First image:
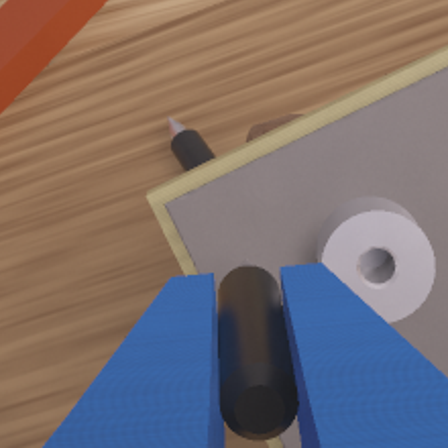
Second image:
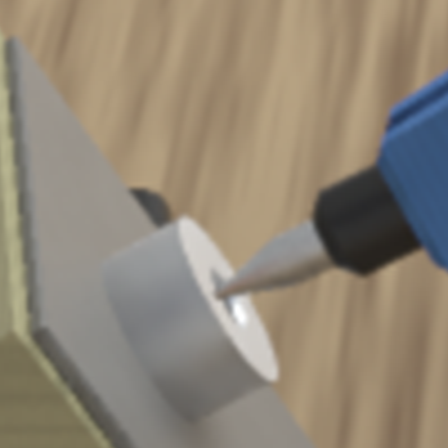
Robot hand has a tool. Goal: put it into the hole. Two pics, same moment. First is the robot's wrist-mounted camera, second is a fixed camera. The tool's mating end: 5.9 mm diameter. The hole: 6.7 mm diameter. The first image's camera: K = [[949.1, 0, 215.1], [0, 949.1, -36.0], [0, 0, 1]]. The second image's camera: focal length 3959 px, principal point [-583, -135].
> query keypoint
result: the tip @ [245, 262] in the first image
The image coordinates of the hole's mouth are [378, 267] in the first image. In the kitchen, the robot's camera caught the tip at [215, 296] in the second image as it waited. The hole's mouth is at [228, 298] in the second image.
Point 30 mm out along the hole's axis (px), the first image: [408, 331]
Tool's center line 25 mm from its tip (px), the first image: [251, 320]
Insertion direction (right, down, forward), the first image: [0.01, -0.02, 1.00]
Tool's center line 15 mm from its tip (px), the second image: [338, 235]
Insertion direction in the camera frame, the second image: [-0.81, 0.50, 0.31]
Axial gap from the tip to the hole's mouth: 4 mm
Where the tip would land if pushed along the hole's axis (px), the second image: [184, 312]
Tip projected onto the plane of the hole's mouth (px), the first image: [245, 255]
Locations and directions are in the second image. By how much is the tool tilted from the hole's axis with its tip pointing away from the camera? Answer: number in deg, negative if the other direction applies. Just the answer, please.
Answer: -1
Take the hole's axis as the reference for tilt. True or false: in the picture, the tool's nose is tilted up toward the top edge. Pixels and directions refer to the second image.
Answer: True
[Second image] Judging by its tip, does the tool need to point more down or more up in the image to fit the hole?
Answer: down
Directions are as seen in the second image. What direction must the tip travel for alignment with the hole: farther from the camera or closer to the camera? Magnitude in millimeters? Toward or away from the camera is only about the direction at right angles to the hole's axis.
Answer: 25 mm farther
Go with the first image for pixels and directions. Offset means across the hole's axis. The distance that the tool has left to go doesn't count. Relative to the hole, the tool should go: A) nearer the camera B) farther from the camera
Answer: B
